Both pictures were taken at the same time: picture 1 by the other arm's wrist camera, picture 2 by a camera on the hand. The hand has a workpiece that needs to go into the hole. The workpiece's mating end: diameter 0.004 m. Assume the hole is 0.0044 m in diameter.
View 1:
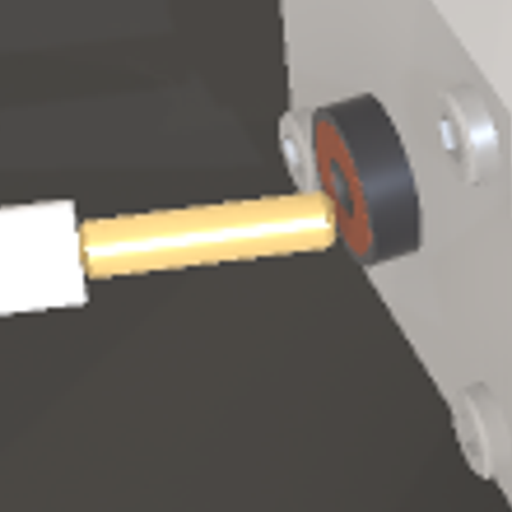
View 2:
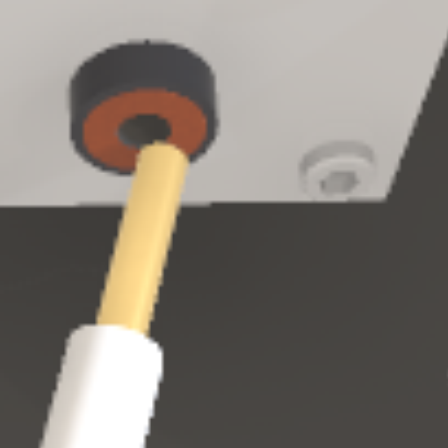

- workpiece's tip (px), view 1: [333, 218]
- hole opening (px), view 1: [342, 188]
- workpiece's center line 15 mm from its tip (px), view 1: [121, 245]
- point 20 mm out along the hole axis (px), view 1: [75, 271]
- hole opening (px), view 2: [144, 131]
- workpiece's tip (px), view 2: [165, 154]
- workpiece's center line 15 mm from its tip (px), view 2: [124, 316]
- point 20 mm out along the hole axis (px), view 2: [158, 357]
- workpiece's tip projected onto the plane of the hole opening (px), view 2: [164, 139]
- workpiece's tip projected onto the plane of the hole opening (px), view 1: [352, 212]

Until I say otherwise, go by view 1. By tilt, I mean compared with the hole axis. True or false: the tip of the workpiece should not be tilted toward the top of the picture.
False

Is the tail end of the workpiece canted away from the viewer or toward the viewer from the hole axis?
away

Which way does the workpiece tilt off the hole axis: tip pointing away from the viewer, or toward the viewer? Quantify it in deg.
11° toward

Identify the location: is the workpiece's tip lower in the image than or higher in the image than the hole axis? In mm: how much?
1.8 mm lower

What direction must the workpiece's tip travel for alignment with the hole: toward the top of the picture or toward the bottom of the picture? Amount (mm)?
1.8 mm up

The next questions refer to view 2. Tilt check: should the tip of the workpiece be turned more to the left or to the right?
left

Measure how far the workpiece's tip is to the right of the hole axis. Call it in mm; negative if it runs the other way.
1.5

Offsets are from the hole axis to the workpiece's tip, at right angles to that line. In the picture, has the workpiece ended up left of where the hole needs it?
No
